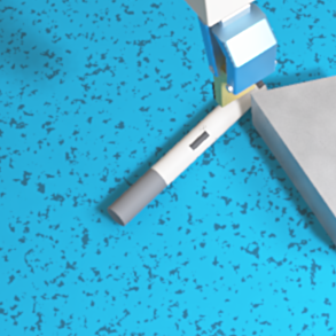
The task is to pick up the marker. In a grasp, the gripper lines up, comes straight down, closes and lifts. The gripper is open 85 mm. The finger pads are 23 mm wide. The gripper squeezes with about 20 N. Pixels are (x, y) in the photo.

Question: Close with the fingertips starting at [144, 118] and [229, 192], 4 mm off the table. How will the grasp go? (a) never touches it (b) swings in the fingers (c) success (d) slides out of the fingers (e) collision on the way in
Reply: c
